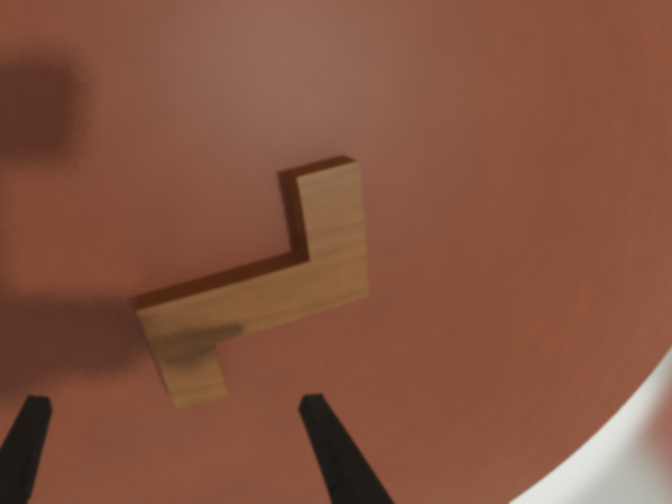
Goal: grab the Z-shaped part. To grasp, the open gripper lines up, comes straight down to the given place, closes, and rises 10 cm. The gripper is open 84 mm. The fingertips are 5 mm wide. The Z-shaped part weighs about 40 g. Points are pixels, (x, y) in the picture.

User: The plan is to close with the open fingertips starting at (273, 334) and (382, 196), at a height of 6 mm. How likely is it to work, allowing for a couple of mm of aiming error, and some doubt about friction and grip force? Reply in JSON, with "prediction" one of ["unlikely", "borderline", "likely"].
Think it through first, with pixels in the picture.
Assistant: Way in: clear.
The fingers overlap it by 8 mm from their tips.
They meet a corner or a slope.
That's too steep for friction to hold.
Answer: {"prediction": "unlikely"}
